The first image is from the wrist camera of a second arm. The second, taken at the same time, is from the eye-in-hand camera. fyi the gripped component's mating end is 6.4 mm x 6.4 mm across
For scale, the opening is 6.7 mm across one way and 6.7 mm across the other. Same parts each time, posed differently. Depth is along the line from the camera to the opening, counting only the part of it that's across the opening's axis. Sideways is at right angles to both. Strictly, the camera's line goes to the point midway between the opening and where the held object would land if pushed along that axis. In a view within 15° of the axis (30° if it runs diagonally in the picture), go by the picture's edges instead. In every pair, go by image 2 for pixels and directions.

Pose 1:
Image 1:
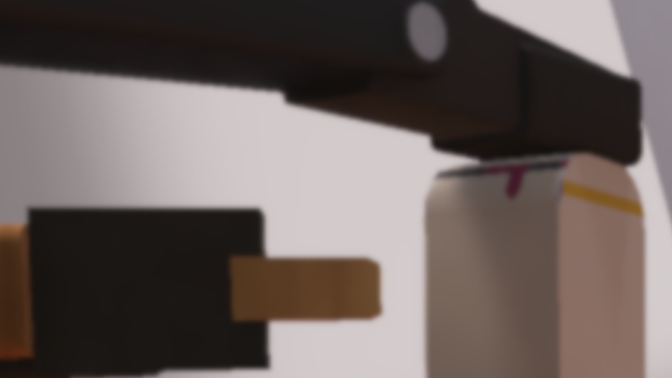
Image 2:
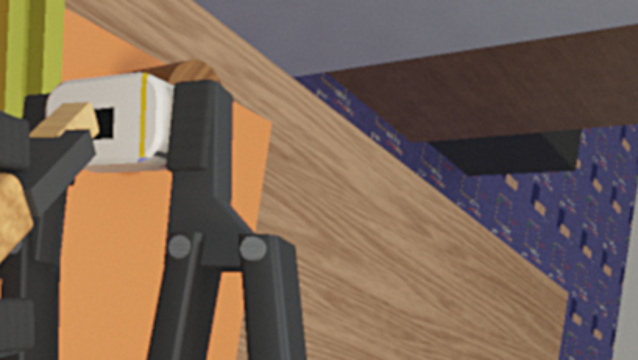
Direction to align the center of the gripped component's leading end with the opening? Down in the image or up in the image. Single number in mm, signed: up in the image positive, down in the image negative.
-0.7
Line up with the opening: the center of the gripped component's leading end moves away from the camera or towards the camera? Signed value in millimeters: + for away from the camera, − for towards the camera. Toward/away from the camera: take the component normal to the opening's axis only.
1.8
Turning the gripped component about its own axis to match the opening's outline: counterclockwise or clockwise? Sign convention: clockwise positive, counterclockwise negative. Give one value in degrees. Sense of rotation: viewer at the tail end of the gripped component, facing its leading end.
-2

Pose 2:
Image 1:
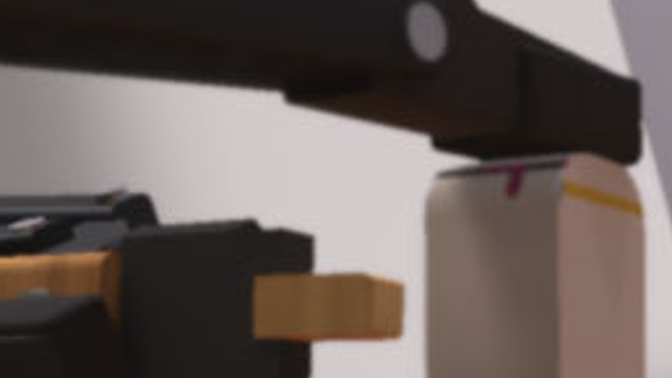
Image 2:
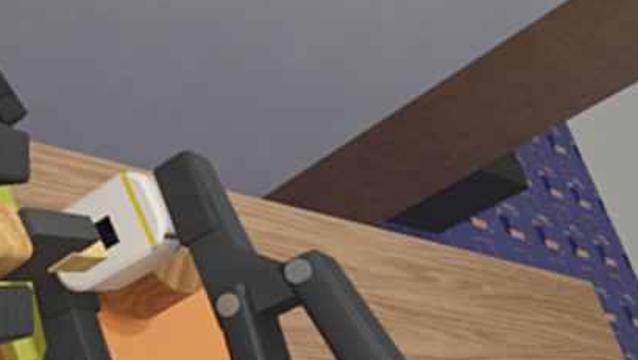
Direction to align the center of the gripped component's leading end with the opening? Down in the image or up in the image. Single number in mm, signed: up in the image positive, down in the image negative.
3.5
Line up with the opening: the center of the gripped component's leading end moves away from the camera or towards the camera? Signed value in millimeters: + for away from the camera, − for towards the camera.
1.9
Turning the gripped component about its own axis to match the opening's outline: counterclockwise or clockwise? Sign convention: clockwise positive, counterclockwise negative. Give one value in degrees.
3
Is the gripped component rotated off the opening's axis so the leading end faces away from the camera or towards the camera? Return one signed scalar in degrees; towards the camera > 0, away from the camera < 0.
0

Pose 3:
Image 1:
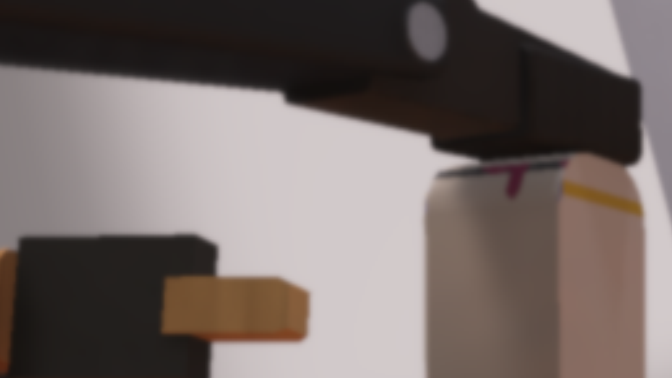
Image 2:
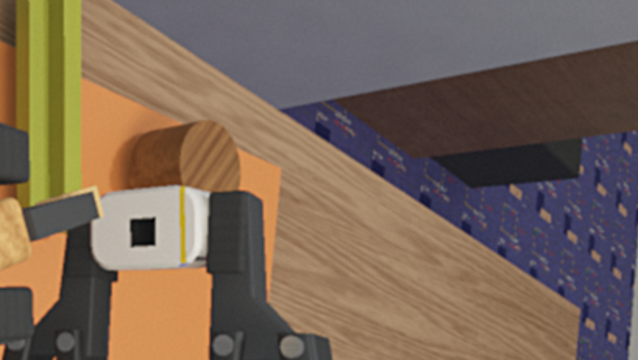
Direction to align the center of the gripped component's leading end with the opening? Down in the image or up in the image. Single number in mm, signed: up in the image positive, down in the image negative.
-4.7
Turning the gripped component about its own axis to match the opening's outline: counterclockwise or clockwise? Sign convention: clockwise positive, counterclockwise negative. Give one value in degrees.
7
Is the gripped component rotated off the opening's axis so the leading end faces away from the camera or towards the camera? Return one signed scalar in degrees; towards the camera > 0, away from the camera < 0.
-3

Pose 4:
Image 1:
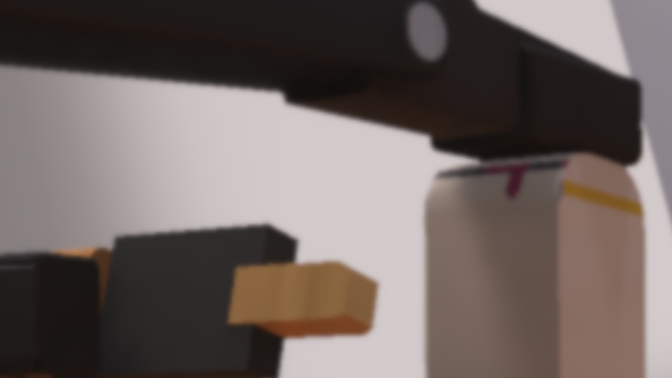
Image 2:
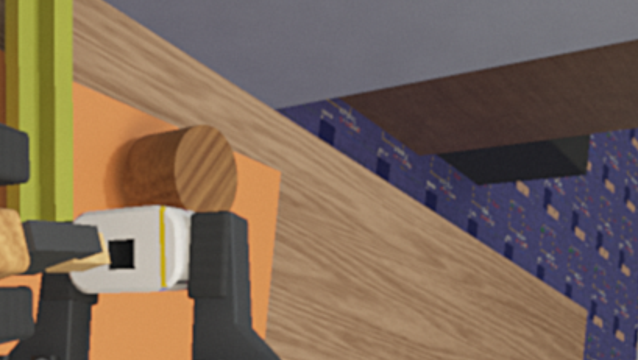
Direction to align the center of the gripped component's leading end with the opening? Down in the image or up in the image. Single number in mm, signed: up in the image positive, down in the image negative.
-0.1
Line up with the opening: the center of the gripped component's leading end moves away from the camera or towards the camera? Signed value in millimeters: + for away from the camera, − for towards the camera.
1.2
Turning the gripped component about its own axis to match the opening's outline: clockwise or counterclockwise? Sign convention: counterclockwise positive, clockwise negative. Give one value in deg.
-14
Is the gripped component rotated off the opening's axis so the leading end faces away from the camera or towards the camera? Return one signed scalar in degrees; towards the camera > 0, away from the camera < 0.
0
